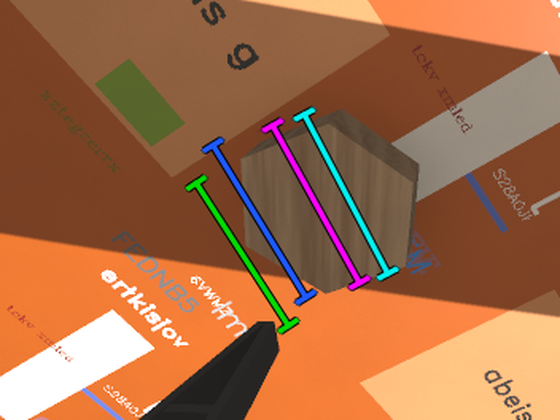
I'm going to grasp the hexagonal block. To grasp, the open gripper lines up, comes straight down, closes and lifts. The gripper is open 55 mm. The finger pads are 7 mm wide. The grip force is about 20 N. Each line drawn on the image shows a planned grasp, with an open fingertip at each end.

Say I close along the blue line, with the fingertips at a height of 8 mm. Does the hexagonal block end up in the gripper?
No
